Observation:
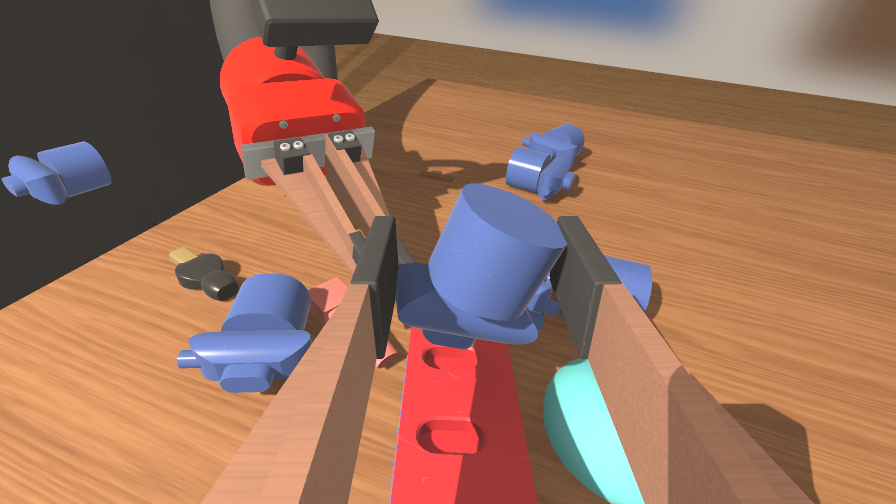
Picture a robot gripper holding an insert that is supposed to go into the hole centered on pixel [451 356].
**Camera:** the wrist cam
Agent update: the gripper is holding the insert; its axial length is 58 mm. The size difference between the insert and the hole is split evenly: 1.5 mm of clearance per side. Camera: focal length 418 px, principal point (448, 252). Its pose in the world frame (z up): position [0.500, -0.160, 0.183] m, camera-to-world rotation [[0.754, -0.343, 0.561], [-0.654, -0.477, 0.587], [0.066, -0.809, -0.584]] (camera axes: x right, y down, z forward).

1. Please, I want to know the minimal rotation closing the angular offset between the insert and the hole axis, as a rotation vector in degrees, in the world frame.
[-13, -13, 2]
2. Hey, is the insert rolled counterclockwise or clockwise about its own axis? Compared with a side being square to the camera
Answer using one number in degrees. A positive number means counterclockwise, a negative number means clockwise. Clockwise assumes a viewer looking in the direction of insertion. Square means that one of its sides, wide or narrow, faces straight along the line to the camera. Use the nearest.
+30
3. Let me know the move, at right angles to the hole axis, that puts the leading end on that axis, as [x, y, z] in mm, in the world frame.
[15.2, 11.9, -2.2]
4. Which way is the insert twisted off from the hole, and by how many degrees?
Counterclockwise, 11°
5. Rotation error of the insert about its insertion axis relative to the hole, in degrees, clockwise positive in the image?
-11
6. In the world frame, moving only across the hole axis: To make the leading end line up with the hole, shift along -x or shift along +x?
+x
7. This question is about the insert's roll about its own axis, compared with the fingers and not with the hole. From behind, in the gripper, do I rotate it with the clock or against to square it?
with
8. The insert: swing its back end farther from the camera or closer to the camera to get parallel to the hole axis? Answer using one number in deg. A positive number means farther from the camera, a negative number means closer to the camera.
0
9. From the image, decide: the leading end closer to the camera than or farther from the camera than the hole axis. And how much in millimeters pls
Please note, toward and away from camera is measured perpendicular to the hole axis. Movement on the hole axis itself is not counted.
19.3 mm closer
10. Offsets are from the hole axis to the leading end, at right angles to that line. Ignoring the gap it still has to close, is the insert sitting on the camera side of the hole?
Yes
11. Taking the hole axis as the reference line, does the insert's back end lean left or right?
right
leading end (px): (447, 336)
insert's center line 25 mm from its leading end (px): (473, 289)
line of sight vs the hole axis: 47°
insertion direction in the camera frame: [-0.07, 0.87, 0.49]
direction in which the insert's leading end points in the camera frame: [-0.38, 0.79, 0.48]
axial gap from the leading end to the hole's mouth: 28.2 mm
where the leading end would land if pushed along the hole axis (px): (443, 387)
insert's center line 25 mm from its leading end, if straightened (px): (451, 283)
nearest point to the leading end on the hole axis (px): (455, 307)
